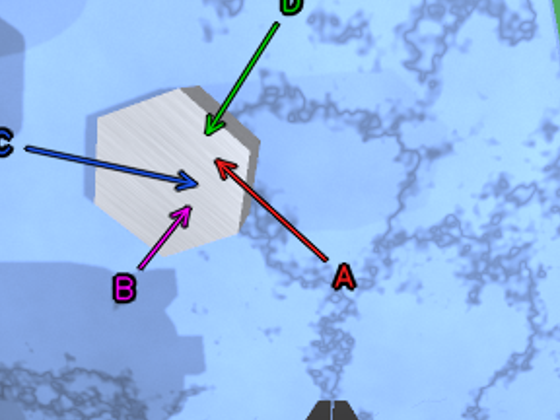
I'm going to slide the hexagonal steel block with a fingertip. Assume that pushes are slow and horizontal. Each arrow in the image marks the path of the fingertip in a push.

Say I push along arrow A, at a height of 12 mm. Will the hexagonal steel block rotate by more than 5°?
Yes
